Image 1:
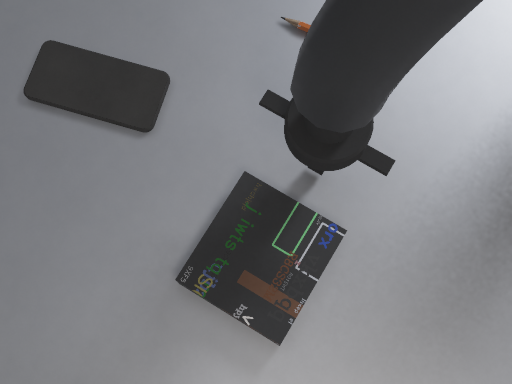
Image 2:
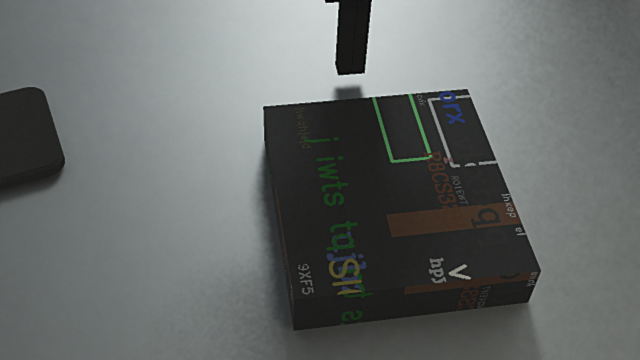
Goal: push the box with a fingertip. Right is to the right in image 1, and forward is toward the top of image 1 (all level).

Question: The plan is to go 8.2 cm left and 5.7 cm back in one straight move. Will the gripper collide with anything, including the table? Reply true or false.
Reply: true
